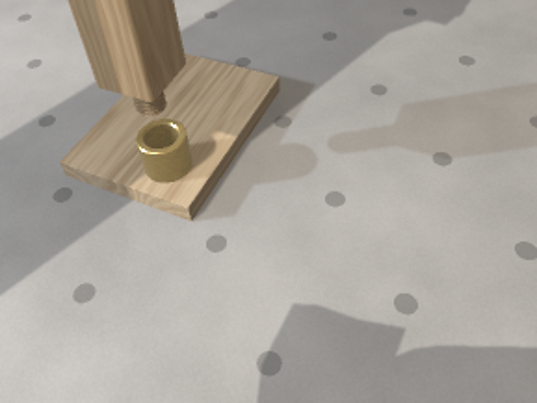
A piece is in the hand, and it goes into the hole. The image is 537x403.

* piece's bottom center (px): (151, 106)
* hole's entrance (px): (160, 135)
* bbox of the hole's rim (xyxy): [143, 123, 178, 147]
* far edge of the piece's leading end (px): (149, 97)
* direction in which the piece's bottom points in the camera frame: [0.06, 0.68, 0.73]
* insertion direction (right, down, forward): [0.06, 0.69, 0.73]

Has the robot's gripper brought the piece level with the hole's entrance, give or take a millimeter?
no
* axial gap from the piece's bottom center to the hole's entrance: 9 mm
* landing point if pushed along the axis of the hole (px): (156, 127)
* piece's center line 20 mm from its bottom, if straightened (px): (137, 55)

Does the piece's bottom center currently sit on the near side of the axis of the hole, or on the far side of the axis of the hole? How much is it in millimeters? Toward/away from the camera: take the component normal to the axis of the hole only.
4 mm to the far side

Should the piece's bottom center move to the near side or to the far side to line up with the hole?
near side

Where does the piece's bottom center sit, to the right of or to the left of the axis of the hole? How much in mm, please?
1 mm left

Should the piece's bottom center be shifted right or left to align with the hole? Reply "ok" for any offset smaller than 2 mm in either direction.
ok

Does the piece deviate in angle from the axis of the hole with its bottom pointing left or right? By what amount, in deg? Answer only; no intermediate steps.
0 deg

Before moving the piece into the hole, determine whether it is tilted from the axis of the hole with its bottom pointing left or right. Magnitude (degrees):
0 deg
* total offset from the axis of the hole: 4 mm
